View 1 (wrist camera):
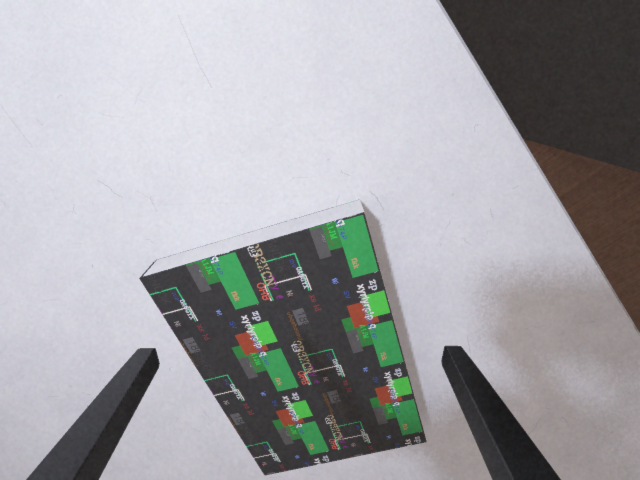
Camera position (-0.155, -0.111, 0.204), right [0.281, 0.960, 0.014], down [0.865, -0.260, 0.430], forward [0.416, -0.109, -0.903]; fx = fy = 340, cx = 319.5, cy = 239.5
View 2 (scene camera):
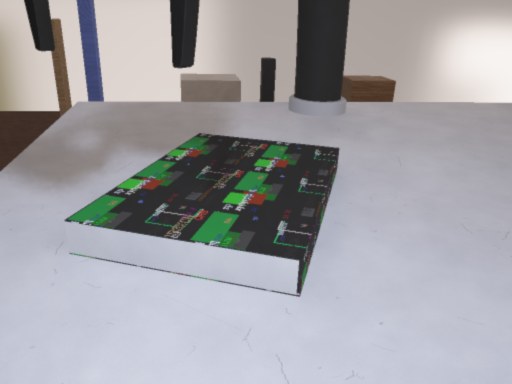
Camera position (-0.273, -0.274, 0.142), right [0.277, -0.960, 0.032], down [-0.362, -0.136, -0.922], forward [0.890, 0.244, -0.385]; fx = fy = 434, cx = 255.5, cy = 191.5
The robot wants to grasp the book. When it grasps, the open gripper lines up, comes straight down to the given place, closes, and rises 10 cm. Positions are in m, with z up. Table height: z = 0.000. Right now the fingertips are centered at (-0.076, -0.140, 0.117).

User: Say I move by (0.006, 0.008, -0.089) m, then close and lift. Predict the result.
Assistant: The fingers miss it, and close on air.

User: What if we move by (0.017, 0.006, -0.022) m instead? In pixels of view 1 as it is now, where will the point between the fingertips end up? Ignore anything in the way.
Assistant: (329, 342)

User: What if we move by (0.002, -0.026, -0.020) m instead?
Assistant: (241, 337)
